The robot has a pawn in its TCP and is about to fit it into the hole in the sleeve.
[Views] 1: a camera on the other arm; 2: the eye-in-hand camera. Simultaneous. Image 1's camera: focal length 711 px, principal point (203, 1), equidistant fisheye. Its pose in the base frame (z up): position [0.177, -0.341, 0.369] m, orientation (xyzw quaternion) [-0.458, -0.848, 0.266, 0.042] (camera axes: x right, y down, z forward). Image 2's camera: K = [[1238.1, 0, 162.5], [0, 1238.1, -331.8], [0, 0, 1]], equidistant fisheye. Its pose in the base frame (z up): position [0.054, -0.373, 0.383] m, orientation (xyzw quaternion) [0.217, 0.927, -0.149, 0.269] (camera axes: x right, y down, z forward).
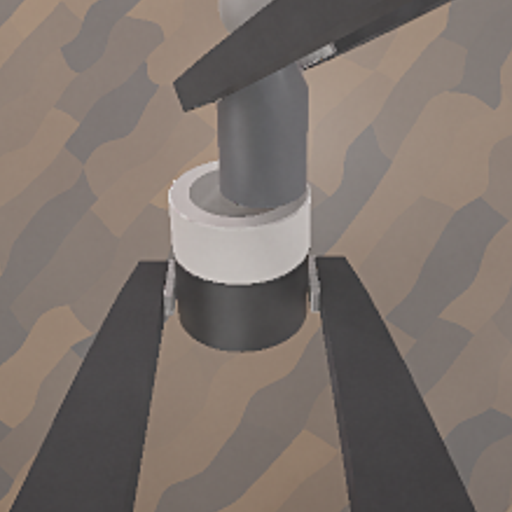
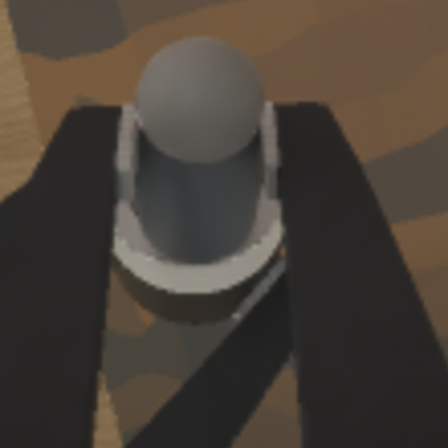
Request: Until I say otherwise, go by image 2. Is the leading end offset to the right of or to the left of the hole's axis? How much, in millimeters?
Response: right, 0.4 mm

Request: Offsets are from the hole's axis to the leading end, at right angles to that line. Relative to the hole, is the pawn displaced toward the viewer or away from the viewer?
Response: Toward the viewer

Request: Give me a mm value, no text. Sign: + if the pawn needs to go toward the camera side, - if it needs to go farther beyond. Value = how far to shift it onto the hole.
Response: -6.3

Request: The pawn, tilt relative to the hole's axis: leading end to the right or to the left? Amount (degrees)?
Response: left, 1°
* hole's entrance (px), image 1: (239, 190)
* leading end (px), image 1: (263, 188)
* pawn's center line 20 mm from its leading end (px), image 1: (262, 89)
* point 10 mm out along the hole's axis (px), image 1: (238, 145)
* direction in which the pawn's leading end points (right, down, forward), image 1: [0.04, 0.97, 0.23]
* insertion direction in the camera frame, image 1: [0.05, 0.96, 0.26]
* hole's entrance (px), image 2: (192, 178)
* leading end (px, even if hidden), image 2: (197, 211)
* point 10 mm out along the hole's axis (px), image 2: (191, 151)
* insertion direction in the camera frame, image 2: [0.04, 0.72, 0.70]
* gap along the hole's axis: 2.9 mm
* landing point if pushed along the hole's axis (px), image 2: (197, 218)
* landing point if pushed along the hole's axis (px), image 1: (263, 201)
